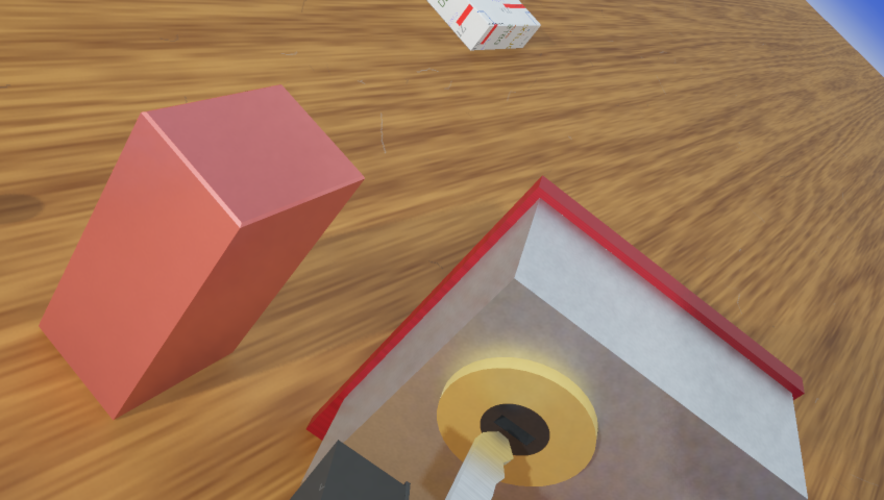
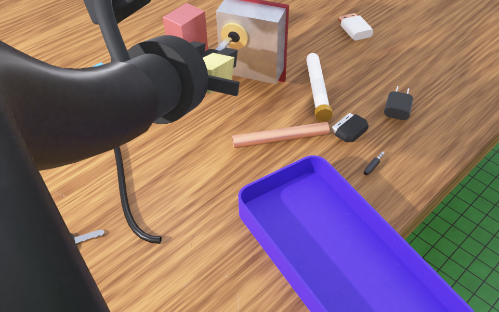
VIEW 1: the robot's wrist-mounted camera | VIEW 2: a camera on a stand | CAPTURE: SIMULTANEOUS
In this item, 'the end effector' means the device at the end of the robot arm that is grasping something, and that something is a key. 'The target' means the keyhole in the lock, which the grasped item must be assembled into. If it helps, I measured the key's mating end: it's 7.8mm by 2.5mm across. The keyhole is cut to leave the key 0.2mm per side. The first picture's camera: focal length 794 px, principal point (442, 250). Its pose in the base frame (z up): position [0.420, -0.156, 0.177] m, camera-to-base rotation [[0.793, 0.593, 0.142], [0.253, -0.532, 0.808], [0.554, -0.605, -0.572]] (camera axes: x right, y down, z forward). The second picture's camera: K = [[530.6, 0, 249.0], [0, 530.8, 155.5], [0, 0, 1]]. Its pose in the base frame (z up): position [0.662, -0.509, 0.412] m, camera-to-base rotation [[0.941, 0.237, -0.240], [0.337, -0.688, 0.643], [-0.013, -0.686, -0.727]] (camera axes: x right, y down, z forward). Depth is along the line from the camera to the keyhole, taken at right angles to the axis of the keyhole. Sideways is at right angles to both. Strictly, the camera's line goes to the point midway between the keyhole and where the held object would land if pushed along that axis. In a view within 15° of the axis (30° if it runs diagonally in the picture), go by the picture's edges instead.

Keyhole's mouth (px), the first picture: (514, 430)
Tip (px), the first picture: (499, 438)
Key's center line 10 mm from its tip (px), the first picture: (483, 474)
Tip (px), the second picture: (230, 38)
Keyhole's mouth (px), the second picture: (233, 36)
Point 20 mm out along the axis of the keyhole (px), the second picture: (227, 46)
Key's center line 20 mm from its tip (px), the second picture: (221, 48)
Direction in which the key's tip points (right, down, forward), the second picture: [0.46, -0.65, 0.61]
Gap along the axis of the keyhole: 4.4 mm
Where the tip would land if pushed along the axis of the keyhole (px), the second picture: (231, 36)
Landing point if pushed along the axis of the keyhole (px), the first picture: (504, 422)
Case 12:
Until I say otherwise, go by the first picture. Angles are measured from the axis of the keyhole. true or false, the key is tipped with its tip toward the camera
false
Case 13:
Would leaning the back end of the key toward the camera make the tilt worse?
Yes
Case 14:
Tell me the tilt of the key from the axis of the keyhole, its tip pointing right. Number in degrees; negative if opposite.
7
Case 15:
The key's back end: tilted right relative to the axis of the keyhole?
No
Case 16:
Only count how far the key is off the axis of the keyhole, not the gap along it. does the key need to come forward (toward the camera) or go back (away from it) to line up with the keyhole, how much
back, 1.3 mm
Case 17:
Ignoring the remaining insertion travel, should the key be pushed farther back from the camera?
Yes.
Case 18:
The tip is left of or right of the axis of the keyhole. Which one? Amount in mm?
Left, 2.4 mm
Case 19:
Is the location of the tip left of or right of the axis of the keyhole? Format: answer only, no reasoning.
Left
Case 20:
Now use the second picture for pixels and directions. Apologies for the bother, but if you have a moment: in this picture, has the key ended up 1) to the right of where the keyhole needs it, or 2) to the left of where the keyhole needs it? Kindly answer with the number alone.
2
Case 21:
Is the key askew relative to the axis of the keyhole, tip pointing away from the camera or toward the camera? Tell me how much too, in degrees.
Toward, 4°
